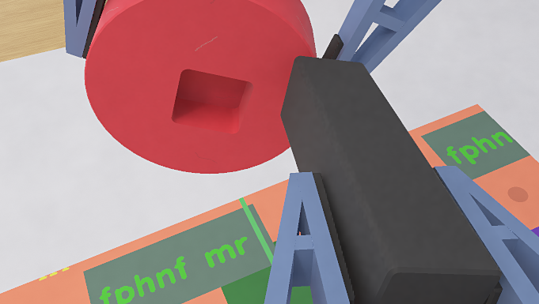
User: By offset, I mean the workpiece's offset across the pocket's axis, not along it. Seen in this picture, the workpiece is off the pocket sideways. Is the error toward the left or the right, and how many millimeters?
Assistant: Toward the right, 25.4 mm
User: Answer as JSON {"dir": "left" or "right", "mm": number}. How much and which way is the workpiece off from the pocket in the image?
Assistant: {"dir": "right", "mm": 25.4}
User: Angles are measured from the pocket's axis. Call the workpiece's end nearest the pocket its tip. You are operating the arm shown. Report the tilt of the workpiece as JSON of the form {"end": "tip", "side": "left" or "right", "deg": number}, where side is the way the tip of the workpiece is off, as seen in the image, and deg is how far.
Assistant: {"end": "tip", "side": "left", "deg": 8}
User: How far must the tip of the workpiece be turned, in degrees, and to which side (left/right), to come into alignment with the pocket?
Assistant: 8 degrees, right
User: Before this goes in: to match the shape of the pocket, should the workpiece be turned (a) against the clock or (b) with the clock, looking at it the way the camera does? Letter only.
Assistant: b
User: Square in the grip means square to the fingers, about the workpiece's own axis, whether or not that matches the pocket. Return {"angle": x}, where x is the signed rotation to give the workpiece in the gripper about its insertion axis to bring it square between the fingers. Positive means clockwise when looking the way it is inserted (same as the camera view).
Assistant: {"angle": -11}
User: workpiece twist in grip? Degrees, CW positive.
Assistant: +11°
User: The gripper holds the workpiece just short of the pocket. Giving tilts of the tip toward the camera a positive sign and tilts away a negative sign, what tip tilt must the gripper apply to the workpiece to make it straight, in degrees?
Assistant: +9°
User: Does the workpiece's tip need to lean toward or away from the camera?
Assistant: It needs to lean toward the camera.
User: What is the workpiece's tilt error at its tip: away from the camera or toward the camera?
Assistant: The tip is off by 9° away from the camera.
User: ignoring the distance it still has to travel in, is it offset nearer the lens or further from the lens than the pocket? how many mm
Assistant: nearer the lens, 5.2 mm
